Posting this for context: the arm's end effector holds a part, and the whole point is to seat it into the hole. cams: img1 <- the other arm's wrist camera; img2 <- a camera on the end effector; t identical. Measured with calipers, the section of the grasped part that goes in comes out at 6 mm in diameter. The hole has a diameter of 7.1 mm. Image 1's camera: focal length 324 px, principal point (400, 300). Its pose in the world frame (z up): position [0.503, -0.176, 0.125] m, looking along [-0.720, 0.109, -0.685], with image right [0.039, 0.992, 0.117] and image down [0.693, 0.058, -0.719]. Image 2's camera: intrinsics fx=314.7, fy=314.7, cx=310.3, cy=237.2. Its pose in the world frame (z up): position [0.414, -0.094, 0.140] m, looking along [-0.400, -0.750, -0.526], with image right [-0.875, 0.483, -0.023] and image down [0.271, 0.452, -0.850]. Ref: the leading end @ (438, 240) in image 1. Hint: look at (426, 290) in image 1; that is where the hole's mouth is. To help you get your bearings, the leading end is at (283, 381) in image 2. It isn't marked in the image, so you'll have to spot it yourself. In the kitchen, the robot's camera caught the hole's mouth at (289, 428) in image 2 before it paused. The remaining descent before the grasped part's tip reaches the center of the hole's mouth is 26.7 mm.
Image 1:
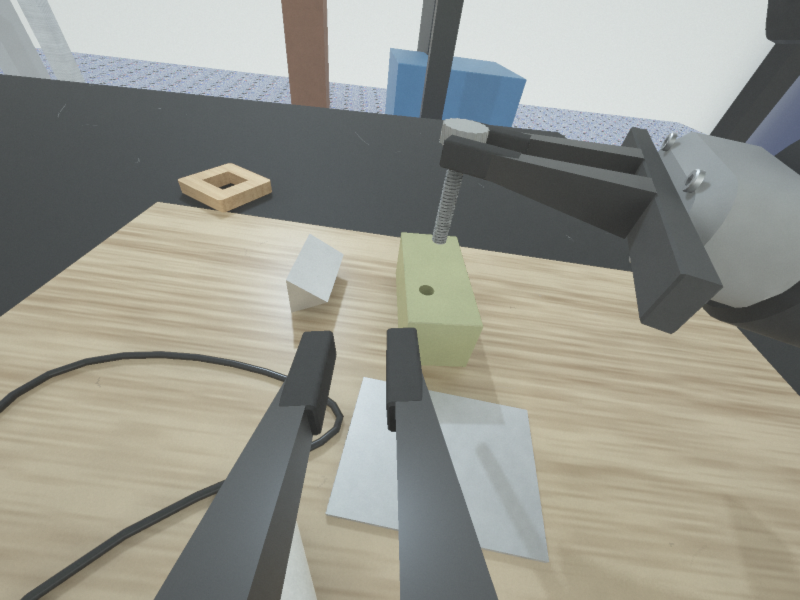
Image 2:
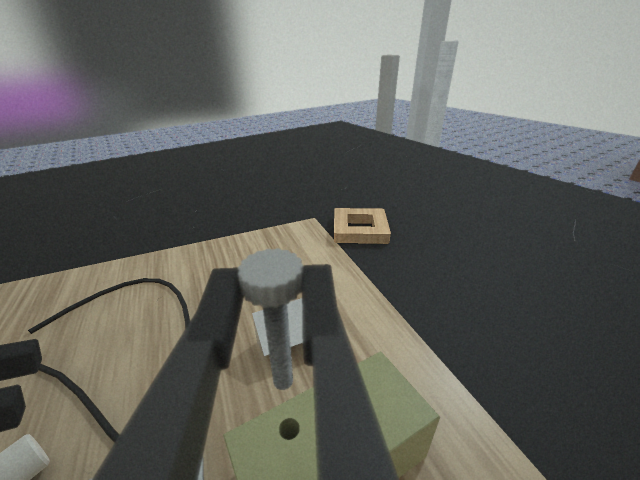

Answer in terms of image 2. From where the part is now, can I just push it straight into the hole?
Yes. It's lined up and straight, so push it straight in.
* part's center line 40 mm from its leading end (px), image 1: (464, 131)
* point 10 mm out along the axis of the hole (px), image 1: (430, 273)
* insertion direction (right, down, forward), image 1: [-0.12, 0.72, 0.69]
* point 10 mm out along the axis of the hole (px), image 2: (287, 412)
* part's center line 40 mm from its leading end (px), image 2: (271, 272)
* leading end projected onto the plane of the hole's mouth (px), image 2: (288, 429)
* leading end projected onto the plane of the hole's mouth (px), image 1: (427, 290)
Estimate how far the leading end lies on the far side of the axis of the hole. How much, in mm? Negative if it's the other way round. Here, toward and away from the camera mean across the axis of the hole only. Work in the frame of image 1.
0
